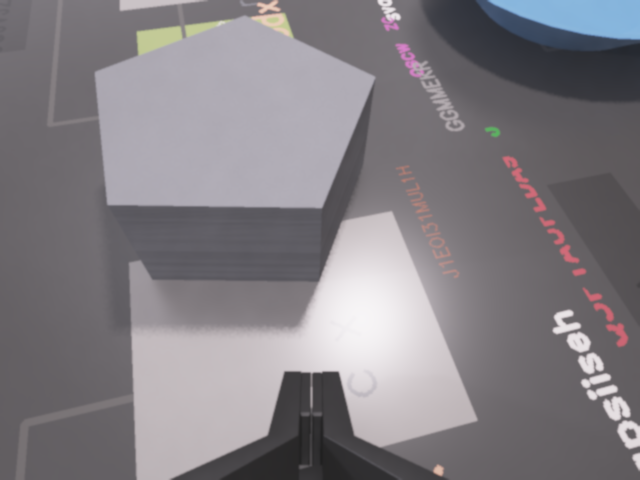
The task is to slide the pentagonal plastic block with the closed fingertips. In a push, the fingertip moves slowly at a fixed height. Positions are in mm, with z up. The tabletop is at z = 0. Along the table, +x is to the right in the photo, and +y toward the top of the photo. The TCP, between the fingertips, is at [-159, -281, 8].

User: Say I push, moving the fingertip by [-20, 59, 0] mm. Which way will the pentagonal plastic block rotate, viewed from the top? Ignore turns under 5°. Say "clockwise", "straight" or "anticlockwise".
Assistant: straight

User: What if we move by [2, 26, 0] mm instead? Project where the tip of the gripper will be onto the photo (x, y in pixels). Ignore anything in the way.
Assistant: [319, 305]

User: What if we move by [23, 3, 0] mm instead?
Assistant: [398, 384]

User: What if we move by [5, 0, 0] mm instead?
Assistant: [330, 395]
